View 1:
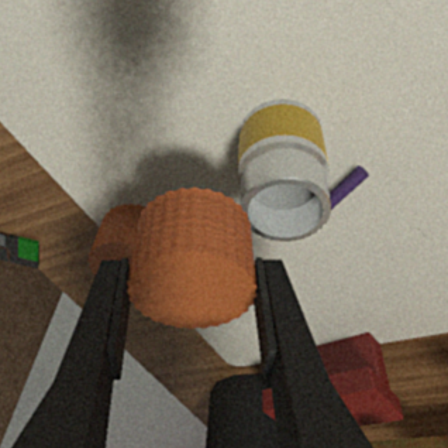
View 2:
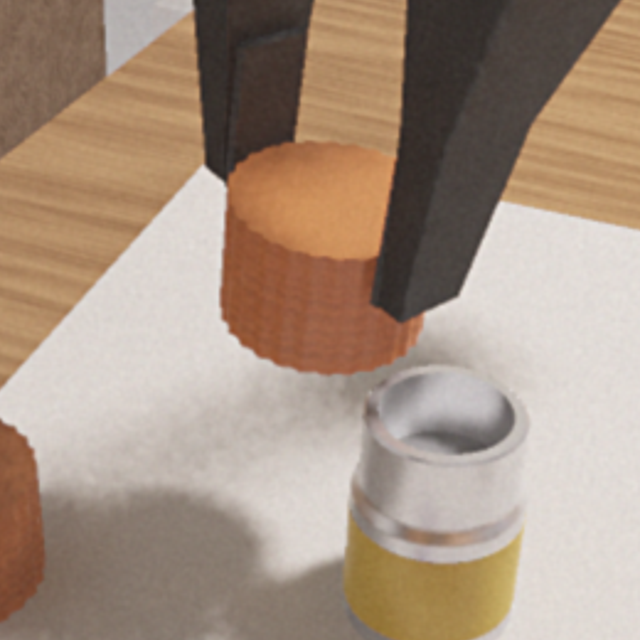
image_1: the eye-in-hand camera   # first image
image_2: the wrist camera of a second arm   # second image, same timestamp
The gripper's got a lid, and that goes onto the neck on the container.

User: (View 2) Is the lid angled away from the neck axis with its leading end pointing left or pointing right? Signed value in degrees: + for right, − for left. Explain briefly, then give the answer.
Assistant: Leading end at (322, 311)
20 mm back along its center line: (332, 224)
If it were straight, that would be at (326, 220)
The difference has a component of 6.6 px right
At about 5.49 px/mm, that's 6.6 / 5.49 = 1.2 mm
Its rear end leans asin(1.2 / 20) = 3° that way, so its leading end points left
=> -3
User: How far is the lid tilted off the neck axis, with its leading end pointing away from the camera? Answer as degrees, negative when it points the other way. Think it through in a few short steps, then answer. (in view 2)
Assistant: Leading end at (322, 311)
20 mm back along its center line: (332, 224)
If it were straight, that would be at (326, 220)
The difference has a component of 3.4 px towards the camera
At about 2.75 px/mm, that's 3.4 / 2.75 = 1.2 mm
Its rear end leans asin(1.2 / 20) = 3° that way, so its leading end points away from the camera
=> +3
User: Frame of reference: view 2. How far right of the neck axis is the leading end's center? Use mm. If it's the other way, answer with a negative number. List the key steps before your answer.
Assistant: Leading end at (322, 311), neck at (447, 412)
Gap along the axis ≈ 8.0 mm
Pushed straight on, it lands at (320, 345)
Its miss has a component of 131.1 px left
Scale that way ≈ 5.29 px/mm
Offset = 131.1 / 5.29 = 24.8 mm
=> -24.8
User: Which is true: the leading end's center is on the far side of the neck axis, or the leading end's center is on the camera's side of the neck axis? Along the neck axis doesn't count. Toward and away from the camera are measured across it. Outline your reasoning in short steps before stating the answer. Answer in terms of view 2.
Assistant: View 2: leading end at (322, 311), neck at (447, 412)
View 1: leading end at (194, 229), neck at (284, 212)
Let g be the gap along the axis, d the offset away from view 2's camera, and s the offset to the right in view 2
s ≈ -24.8 mm
In view 2 it looks 16.8 mm out along the axis: 0.8 g + 0.59 d + 0.03 s = 16.8
In view 1 it looks 4.7 mm out along the axis: 0.7 g - 0.59 d - 0.41 s = 4.7
Solving: g = 8.1 mm, d = 18.8 mm
=> far side
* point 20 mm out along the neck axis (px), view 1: (287, 257)
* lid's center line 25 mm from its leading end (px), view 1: (191, 291)
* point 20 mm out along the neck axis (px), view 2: (456, 322)
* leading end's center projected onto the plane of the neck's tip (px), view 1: (196, 213)
